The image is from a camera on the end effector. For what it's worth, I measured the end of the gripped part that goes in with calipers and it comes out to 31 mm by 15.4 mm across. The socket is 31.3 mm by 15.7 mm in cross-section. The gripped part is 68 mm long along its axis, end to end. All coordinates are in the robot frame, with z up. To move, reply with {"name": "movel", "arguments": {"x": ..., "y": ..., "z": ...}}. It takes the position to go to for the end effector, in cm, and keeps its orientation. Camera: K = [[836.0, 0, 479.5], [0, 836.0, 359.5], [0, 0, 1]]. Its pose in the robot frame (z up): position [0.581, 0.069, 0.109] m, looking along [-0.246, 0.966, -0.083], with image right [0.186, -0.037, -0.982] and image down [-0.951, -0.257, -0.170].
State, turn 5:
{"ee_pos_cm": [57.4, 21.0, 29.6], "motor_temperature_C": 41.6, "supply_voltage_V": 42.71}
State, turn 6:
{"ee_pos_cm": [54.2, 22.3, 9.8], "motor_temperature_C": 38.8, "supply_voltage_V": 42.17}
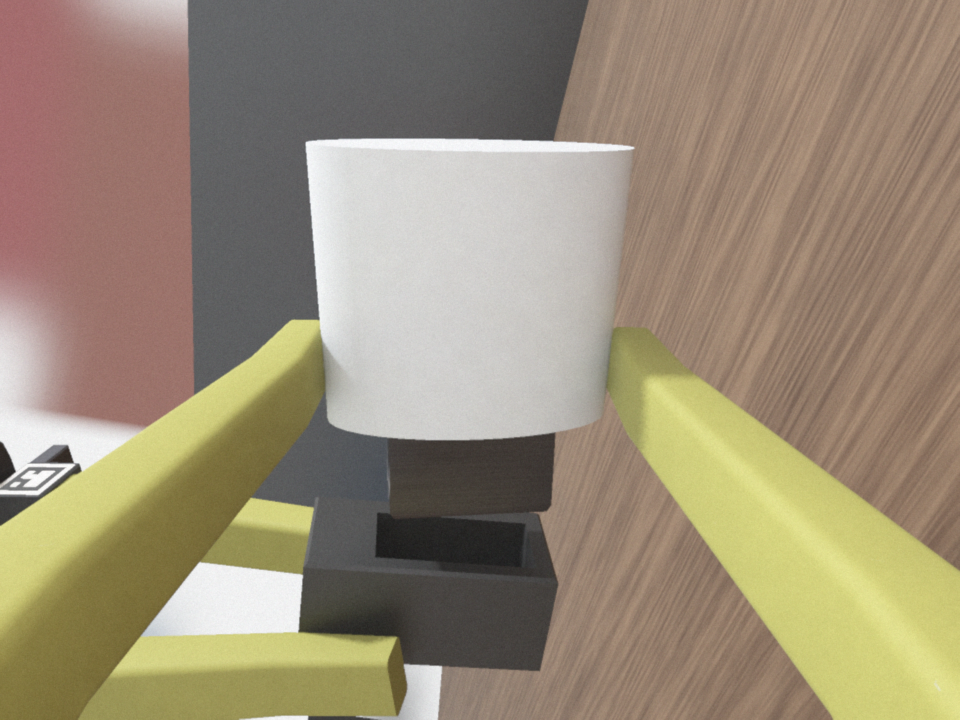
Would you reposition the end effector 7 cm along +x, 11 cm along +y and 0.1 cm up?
{"name": "movel", "arguments": {"x": 61.2, "y": 33.3, "z": 9.9}}
